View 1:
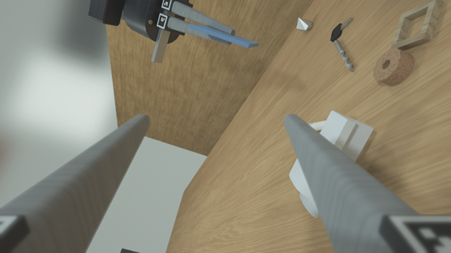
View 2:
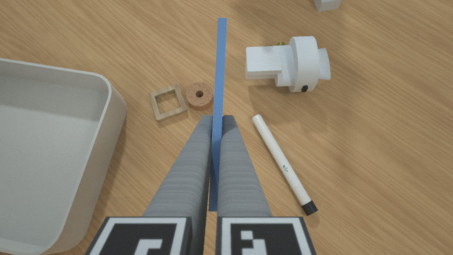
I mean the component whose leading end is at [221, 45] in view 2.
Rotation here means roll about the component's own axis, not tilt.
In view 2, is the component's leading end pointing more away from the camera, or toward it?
Away

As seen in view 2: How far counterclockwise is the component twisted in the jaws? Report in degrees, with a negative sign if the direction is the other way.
-1.7

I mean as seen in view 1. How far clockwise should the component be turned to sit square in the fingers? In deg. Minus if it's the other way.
+1.7

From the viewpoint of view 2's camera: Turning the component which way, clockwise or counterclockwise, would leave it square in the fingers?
Counterclockwise

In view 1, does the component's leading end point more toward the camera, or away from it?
Toward
